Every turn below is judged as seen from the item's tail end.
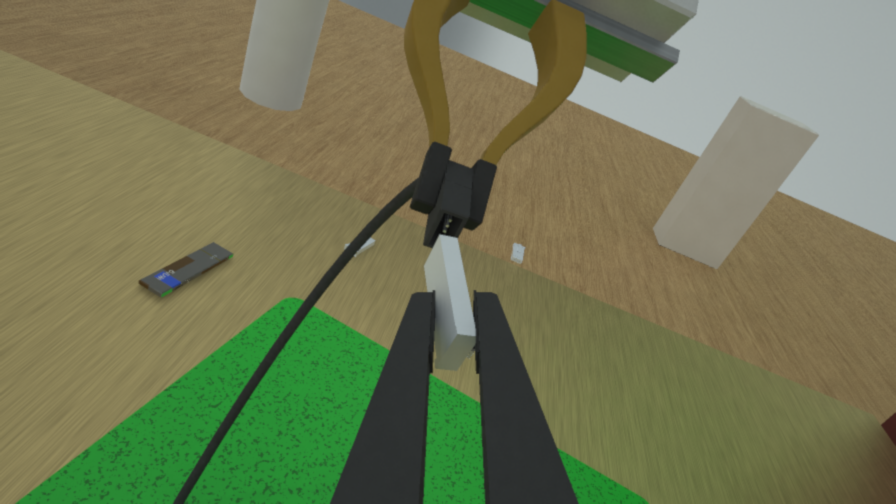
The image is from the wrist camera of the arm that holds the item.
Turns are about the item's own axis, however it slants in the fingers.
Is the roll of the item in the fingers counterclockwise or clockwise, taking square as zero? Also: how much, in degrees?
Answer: Clockwise, 22°
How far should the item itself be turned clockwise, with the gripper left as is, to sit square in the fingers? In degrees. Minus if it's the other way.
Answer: -22
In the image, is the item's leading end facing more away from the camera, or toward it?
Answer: Away
